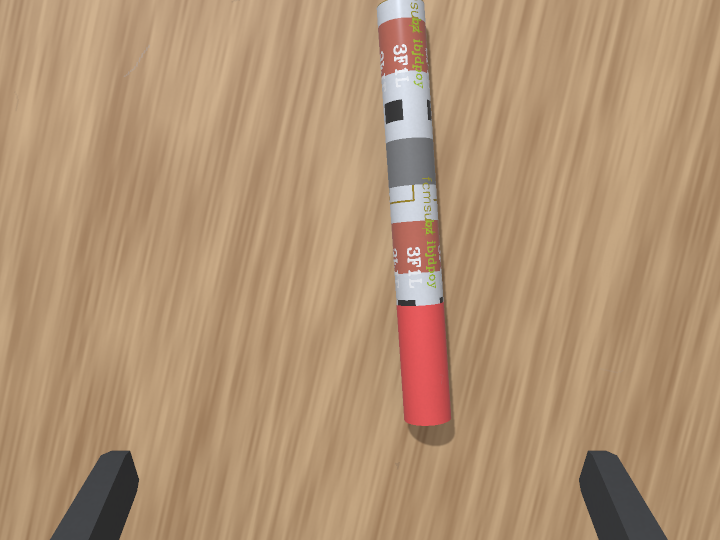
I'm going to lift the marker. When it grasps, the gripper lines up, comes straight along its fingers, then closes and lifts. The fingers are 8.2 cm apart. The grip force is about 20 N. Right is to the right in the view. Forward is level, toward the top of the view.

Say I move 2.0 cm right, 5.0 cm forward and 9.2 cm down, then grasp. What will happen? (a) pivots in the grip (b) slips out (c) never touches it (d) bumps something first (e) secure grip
e

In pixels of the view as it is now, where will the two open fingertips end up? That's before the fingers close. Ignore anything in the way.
(296, 217) and (538, 217)

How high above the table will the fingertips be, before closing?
0.9 cm

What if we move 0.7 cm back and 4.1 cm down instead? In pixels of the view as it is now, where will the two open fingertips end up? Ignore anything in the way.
(198, 431) and (520, 431)

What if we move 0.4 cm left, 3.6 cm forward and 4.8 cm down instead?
(189, 261) and (501, 261)

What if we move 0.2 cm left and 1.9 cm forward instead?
(124, 359) and (576, 360)

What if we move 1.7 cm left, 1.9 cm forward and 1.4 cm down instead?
(79, 350) and (477, 351)

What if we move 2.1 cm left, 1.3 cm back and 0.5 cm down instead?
(33, 524) and (461, 524)

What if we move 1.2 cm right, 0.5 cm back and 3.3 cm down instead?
(236, 434) and (578, 434)
